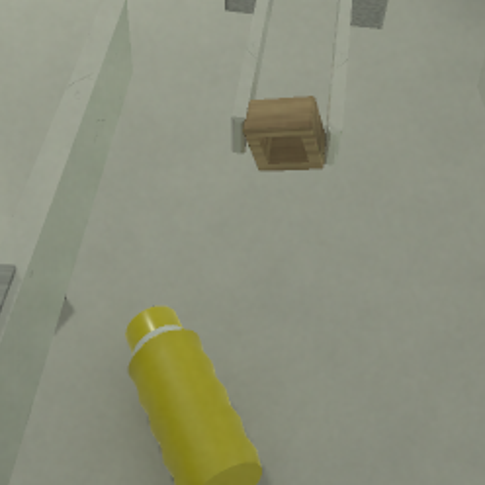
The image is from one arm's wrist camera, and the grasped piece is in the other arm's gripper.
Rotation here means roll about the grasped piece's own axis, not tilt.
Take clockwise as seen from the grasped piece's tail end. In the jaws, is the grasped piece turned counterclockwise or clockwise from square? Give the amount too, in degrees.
clockwise, 16.1 degrees

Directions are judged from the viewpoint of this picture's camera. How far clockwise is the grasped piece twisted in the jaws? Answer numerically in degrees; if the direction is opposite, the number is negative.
-16.1
